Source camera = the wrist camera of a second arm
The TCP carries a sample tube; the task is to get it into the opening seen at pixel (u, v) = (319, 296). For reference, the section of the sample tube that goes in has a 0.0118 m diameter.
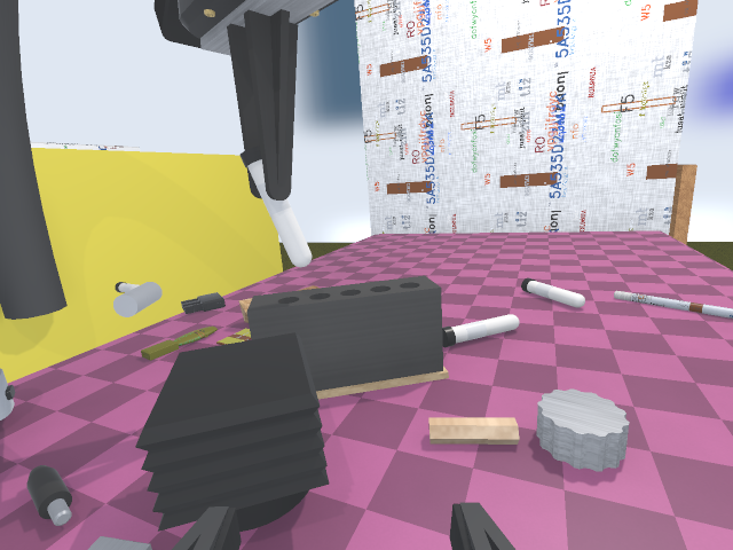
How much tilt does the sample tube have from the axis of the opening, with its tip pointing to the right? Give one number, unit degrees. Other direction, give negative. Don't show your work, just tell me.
17.2
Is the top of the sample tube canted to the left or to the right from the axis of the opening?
Left
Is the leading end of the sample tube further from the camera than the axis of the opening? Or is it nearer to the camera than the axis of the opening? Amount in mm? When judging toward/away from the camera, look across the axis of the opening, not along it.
Can't tell exactly from this view: probably between 13.0 mm nearer and 2.0 mm nearer. A closer look or another angle would help.
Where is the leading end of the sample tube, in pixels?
x=305, y=266
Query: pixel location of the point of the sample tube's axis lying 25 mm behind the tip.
x=286, y=223
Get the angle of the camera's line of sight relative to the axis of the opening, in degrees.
73.4
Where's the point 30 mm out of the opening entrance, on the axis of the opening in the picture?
x=314, y=244
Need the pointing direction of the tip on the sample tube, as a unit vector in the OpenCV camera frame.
[0.37, 0.90, 0.24]
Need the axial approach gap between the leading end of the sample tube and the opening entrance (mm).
19.5
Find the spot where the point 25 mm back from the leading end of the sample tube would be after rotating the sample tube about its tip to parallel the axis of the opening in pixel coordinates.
x=299, y=220
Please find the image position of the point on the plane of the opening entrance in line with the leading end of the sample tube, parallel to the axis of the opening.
x=309, y=300
